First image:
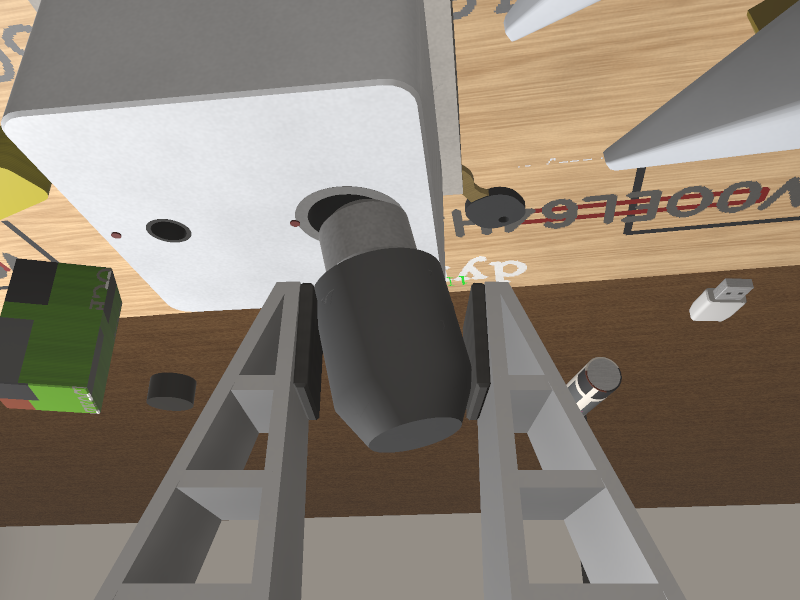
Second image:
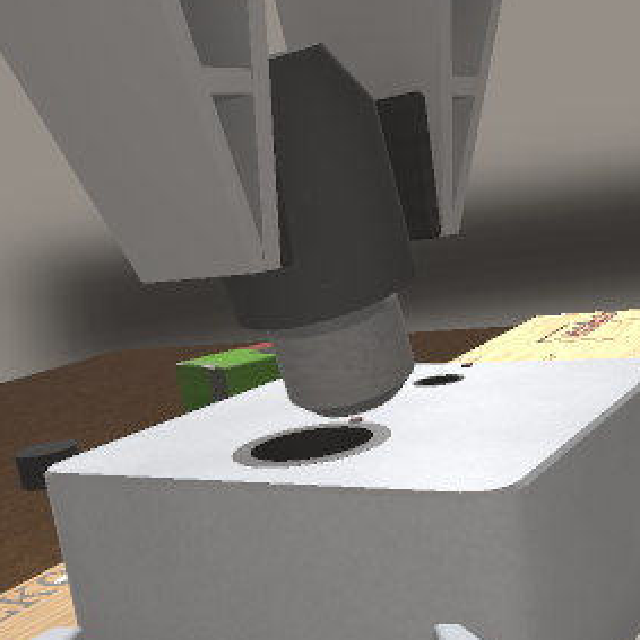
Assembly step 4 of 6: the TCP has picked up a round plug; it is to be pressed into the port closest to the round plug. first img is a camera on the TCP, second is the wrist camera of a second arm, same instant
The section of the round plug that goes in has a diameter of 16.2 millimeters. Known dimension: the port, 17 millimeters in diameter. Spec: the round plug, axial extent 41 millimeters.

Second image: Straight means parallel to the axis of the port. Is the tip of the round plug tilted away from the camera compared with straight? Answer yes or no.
yes
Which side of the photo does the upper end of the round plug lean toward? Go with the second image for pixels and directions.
The left.
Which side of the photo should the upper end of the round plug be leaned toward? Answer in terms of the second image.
The right.
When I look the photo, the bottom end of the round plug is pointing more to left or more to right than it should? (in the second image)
right
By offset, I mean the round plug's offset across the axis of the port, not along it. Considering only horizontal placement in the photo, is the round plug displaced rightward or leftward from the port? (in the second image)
It's displaced rightward.
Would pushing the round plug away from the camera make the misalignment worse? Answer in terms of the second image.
No
